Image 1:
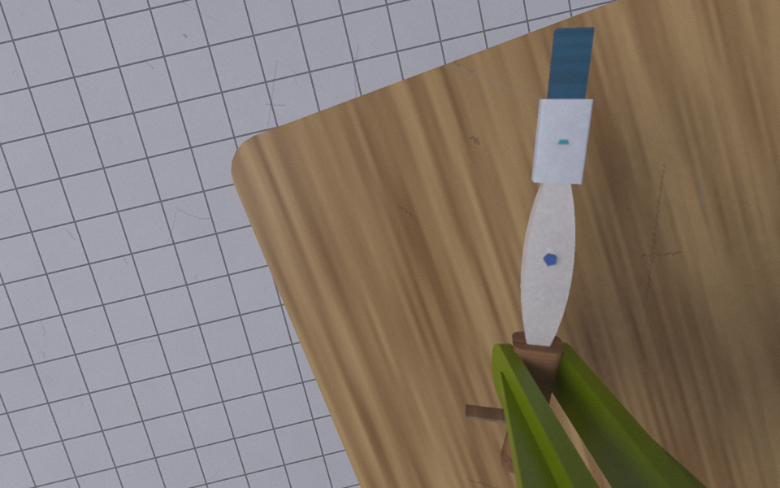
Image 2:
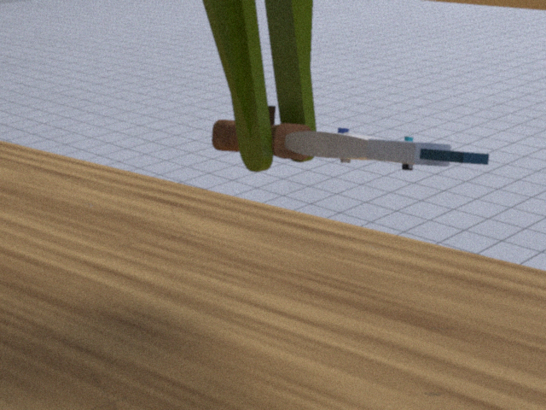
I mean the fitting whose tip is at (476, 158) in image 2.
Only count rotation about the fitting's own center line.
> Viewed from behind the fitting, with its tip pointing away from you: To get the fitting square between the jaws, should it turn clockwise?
Yes
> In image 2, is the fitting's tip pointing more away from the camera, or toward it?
Toward
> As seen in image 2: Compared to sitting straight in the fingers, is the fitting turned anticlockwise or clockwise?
Clockwise
